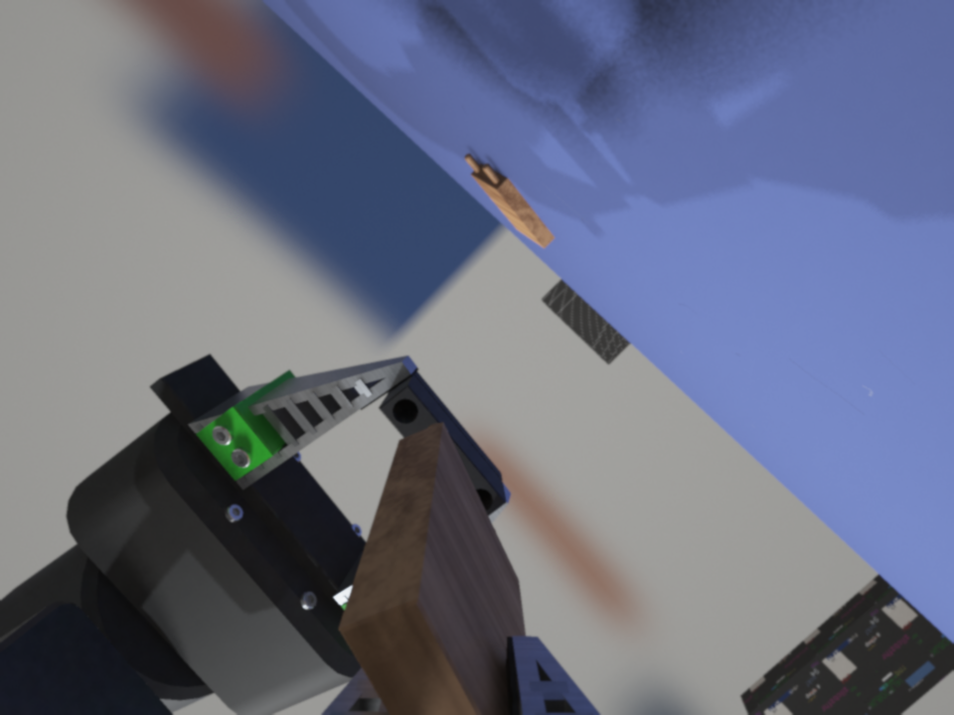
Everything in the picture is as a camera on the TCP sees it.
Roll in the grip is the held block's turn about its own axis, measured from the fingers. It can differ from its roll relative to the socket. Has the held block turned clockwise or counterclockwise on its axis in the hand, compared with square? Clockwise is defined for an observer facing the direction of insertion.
counterclockwise
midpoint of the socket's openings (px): (443, 456)
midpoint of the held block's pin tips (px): (462, 483)
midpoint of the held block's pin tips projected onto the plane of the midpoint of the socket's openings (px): (462, 480)
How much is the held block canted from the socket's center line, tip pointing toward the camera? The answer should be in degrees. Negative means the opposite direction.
6
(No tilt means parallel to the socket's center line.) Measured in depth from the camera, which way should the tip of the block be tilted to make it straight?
Away from the camera
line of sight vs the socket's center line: 19°
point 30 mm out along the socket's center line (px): (437, 504)
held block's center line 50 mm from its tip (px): (457, 623)
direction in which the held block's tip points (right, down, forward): [-0.02, -0.26, 0.96]
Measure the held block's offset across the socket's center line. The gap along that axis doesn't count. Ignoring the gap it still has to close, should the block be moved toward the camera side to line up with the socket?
Yes
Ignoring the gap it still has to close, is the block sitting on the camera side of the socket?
No
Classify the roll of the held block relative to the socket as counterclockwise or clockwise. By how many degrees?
clockwise, 15°
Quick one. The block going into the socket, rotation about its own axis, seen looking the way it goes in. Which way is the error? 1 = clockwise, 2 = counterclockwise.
1
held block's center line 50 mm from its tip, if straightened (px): (460, 595)
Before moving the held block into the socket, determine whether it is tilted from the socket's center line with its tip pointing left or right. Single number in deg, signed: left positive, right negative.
0
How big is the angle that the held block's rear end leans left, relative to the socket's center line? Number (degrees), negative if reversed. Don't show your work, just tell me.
0
